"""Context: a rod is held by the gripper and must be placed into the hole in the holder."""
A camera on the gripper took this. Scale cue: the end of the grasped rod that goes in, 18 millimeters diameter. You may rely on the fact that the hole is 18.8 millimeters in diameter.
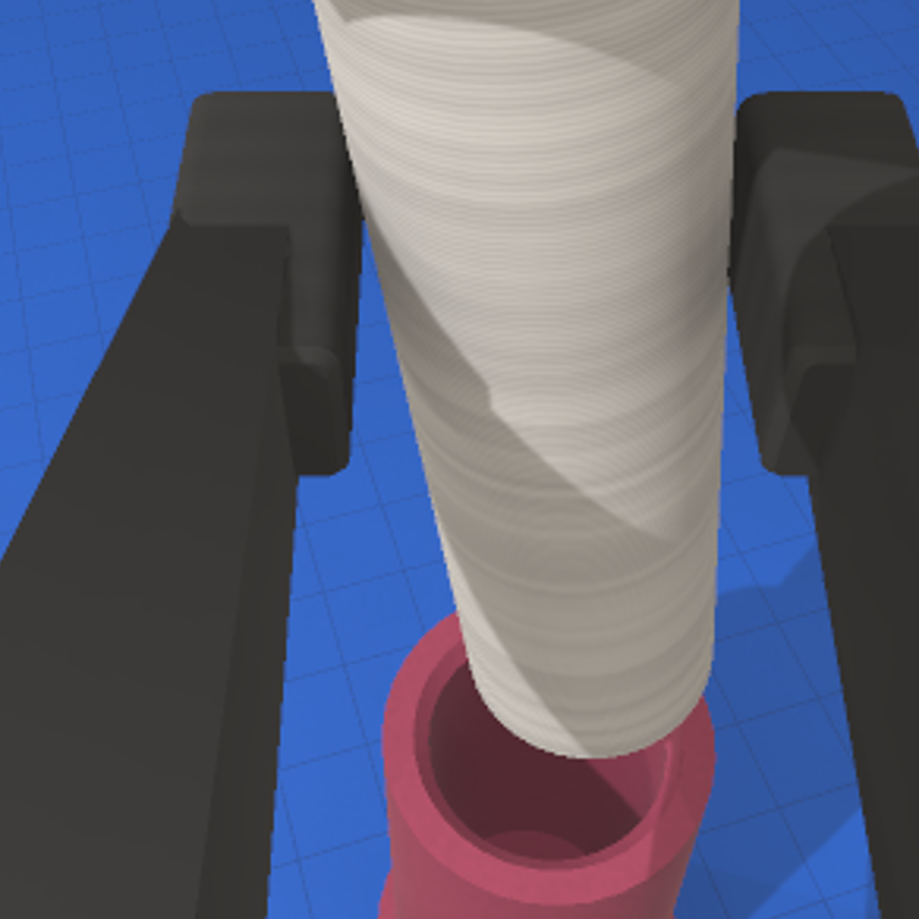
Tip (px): (589, 640)
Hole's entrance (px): (548, 733)
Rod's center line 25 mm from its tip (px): (570, 442)
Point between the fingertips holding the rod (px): (543, 156)
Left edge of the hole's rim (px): (430, 713)
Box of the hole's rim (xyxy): [428, 626, 667, 853]
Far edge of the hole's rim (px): (562, 628)
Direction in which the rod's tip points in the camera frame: [0.12, 0.67, 0.73]
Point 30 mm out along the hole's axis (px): (572, 513)
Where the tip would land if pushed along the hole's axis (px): (580, 706)
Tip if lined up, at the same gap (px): (555, 668)

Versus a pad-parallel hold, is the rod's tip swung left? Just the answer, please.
No

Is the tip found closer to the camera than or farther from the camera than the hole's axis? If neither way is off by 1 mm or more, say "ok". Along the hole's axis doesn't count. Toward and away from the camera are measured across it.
Farther

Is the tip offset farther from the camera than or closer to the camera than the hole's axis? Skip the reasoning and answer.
Farther

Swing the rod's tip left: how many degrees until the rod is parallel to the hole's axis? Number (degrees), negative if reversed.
7

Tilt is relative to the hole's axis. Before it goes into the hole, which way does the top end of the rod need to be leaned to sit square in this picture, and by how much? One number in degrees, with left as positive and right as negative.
-7°

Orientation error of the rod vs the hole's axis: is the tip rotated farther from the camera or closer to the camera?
Farther
